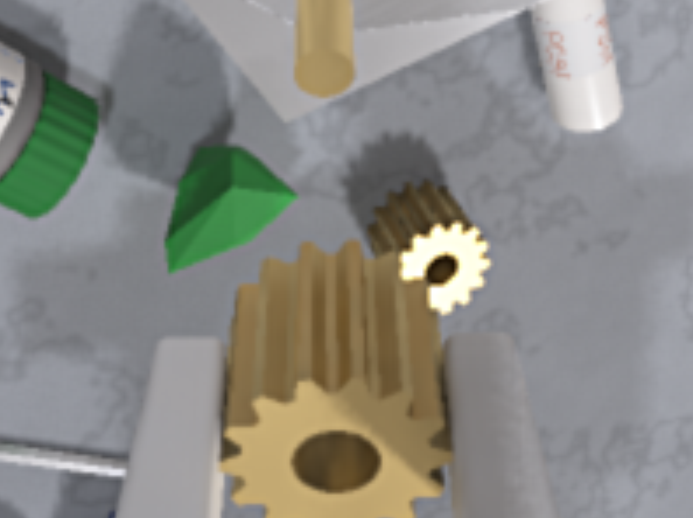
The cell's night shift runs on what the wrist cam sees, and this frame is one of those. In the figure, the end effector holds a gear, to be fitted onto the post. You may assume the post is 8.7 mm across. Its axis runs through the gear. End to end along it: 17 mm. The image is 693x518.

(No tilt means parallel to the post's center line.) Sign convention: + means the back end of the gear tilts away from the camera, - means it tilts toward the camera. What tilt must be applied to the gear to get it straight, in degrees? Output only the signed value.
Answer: +4

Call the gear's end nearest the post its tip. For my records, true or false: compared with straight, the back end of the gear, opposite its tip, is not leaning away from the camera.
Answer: True

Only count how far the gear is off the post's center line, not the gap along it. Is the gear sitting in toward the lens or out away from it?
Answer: out

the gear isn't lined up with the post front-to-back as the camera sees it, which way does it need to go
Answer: forward, toward the camera

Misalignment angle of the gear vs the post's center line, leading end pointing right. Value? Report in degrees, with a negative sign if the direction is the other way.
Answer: 0
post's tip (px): (324, 73)
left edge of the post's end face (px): (293, 73)
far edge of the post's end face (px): (324, 97)
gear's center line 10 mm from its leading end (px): (335, 396)
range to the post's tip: 17.4 cm
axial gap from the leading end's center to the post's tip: 3.9 cm
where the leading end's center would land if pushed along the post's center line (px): (332, 79)
